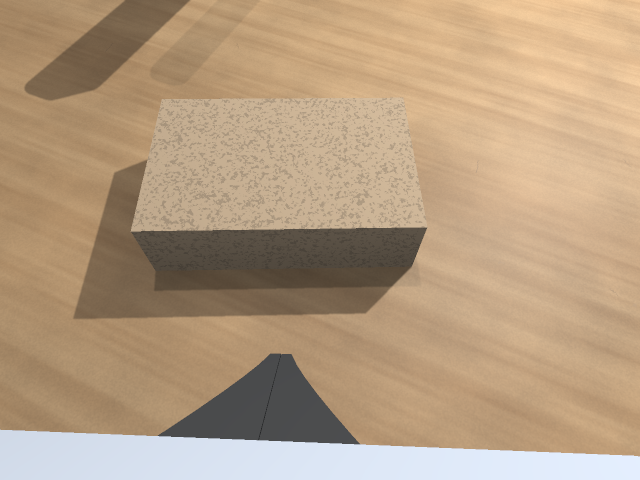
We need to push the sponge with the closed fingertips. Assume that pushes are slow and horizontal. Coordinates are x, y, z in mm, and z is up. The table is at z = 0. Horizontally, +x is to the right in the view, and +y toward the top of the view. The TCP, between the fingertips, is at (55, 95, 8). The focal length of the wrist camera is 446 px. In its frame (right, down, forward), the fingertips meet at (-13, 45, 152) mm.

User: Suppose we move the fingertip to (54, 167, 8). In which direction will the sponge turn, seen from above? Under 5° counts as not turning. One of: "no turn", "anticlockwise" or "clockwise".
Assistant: no turn
